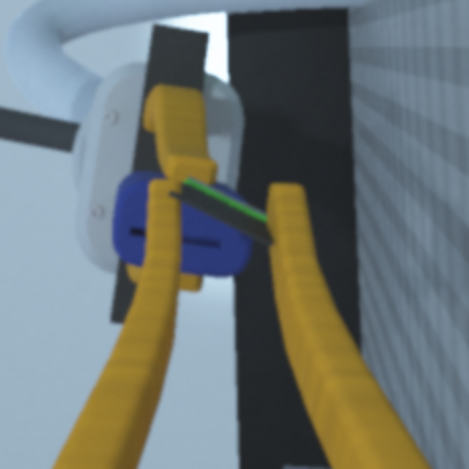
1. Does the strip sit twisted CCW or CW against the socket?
It sits twisted 17° CW.
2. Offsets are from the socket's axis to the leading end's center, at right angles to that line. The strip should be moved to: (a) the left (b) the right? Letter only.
a
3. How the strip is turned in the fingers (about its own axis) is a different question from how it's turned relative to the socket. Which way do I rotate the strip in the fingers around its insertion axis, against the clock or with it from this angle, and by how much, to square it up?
Against the clock, 23°
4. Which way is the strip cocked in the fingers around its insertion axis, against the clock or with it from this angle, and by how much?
With the clock, 23°
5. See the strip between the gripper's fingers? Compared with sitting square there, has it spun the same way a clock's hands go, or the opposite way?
It has spun the same way as a clock's hands, by 23°.
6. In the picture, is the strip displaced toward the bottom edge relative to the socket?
No
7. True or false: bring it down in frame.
True
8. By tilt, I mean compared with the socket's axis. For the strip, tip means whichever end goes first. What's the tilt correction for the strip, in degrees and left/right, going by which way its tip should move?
12° left
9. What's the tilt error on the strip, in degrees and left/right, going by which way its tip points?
12° right
